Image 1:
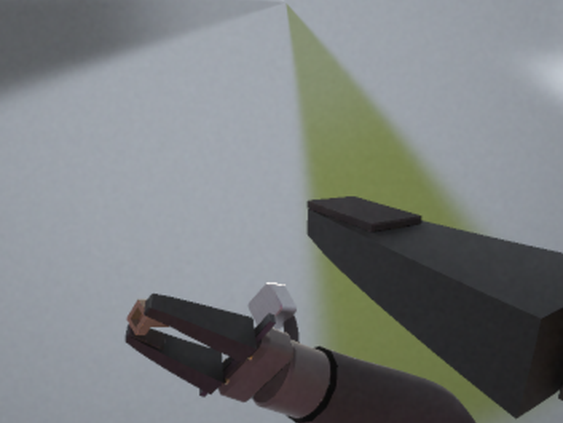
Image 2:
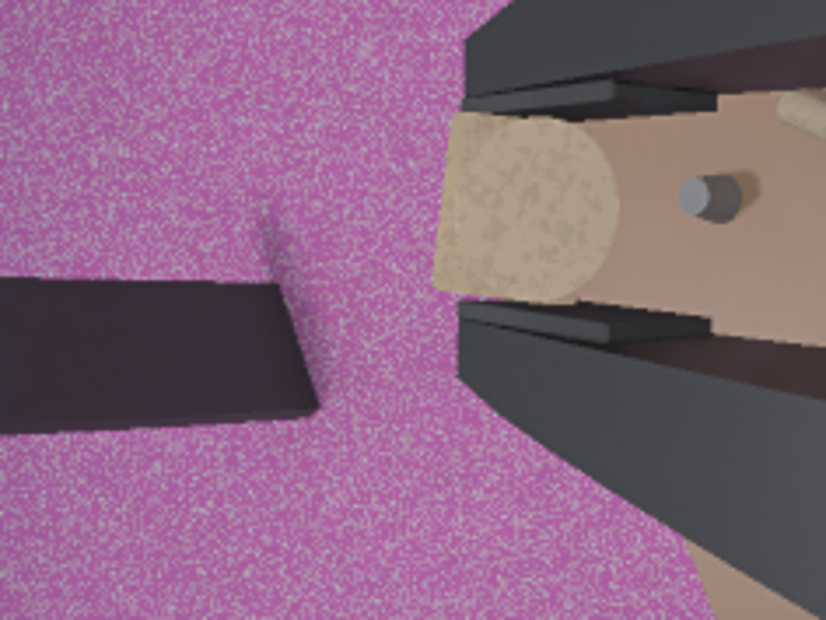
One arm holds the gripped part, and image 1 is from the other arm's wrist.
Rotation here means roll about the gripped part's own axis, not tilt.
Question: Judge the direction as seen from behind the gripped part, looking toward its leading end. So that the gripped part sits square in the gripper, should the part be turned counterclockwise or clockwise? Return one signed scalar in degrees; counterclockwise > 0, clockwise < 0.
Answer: 6
